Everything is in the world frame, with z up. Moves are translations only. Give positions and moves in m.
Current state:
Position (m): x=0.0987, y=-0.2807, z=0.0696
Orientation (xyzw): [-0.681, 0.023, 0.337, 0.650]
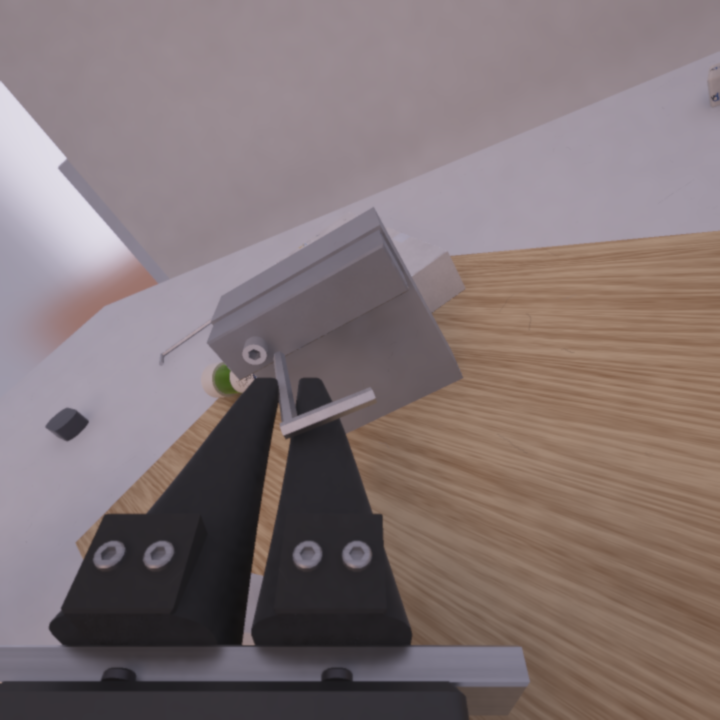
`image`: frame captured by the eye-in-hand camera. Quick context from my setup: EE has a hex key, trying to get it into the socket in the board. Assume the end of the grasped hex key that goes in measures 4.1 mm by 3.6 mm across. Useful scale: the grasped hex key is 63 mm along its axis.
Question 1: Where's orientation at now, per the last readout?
[-0.681, 0.023, 0.337, 0.650]
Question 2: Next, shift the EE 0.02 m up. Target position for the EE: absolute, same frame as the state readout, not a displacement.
x=0.0987, y=-0.2807, z=0.0896
